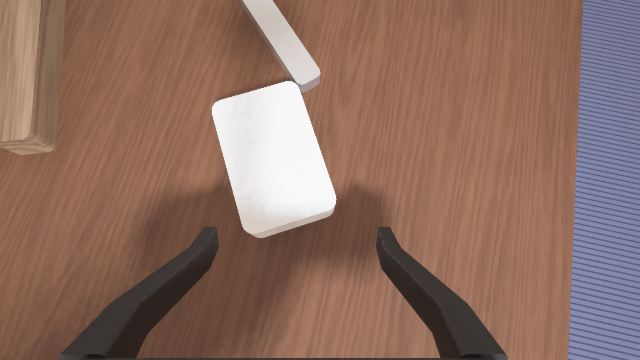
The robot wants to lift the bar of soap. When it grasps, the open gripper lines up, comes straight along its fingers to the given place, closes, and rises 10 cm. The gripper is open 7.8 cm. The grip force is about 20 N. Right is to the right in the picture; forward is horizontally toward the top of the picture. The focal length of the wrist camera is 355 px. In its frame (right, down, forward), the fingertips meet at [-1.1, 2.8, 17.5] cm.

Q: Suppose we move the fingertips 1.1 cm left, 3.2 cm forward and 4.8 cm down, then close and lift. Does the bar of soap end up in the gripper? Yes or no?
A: Yes
